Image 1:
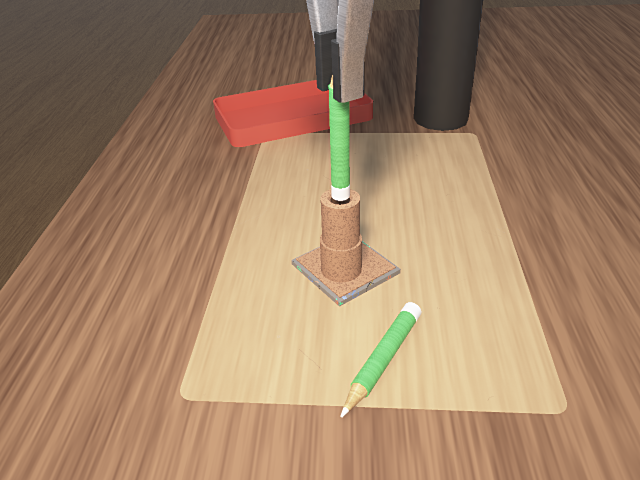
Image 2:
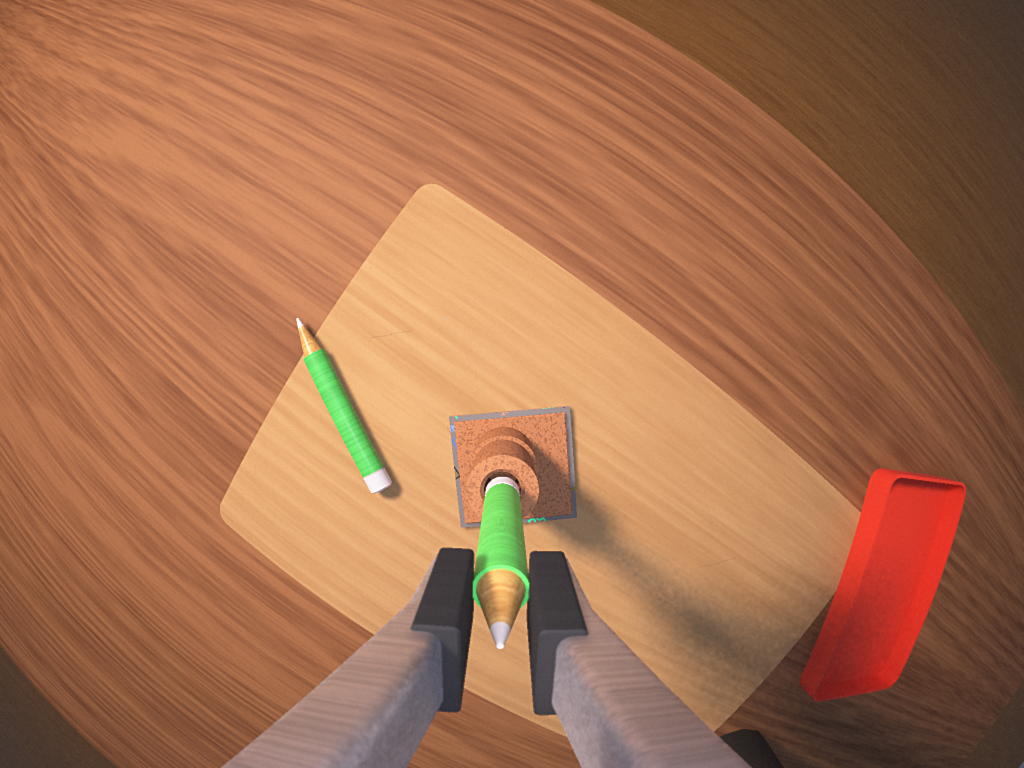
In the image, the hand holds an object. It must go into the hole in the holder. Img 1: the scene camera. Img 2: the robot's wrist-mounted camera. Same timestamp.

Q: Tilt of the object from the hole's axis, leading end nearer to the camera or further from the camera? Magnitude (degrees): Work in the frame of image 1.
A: 0°
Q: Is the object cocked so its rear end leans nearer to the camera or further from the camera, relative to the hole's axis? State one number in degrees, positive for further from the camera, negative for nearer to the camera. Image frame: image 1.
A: 0
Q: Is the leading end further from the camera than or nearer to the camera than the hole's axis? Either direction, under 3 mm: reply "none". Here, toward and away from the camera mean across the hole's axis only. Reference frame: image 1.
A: none
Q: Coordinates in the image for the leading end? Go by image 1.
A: (340, 196)
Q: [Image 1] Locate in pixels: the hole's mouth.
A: (340, 198)
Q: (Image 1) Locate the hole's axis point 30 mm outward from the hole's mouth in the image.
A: (339, 164)
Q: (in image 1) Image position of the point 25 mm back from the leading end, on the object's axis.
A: (340, 169)
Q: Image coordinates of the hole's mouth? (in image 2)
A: (502, 490)
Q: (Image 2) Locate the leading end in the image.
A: (502, 492)
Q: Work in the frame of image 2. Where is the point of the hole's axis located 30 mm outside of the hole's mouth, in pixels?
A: (501, 512)
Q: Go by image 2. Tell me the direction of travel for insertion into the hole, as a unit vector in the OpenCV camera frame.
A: [-0.01, -0.05, 1.00]
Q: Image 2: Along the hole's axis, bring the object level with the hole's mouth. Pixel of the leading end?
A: (502, 491)
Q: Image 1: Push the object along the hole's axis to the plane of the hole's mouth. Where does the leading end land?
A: (340, 197)
